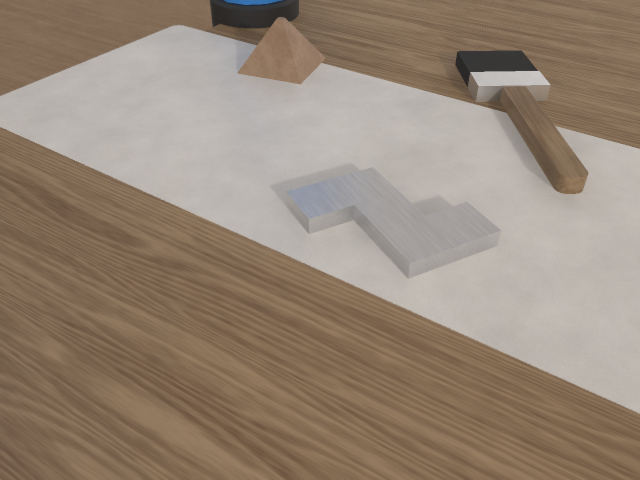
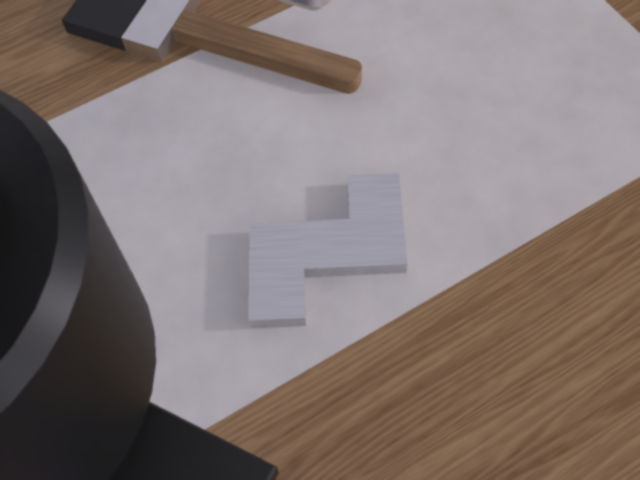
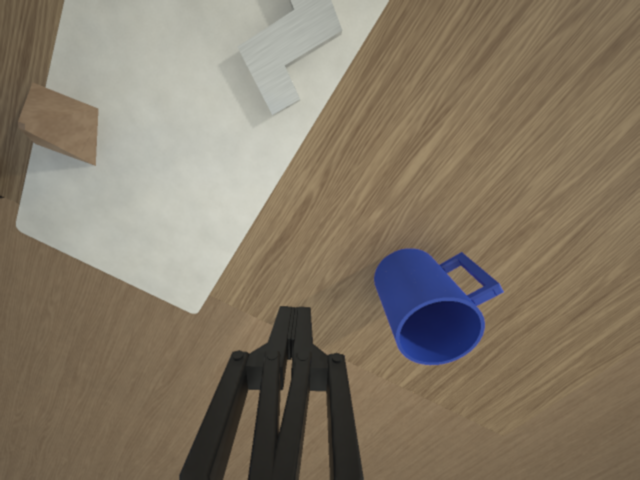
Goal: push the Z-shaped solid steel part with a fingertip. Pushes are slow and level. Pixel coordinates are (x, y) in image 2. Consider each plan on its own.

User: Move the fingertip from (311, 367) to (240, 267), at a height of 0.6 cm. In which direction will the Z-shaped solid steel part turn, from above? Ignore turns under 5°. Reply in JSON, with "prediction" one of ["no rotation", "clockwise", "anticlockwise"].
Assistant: {"prediction": "clockwise"}

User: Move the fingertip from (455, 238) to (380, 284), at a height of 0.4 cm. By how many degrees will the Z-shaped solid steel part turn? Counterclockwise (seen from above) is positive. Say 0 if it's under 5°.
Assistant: -24

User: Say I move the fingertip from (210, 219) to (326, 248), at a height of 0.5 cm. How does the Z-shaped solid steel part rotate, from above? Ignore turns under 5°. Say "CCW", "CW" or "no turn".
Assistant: no turn

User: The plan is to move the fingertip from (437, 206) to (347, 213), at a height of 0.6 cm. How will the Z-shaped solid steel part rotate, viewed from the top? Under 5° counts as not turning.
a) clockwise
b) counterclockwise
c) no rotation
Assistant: b

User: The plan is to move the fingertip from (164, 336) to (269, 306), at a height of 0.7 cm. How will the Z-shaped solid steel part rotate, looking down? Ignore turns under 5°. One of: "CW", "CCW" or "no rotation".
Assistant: CCW

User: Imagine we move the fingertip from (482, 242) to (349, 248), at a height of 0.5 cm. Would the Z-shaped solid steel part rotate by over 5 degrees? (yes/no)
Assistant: no

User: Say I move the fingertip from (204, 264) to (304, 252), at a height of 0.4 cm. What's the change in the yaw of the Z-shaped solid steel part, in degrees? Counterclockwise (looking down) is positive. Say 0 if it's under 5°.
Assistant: 0
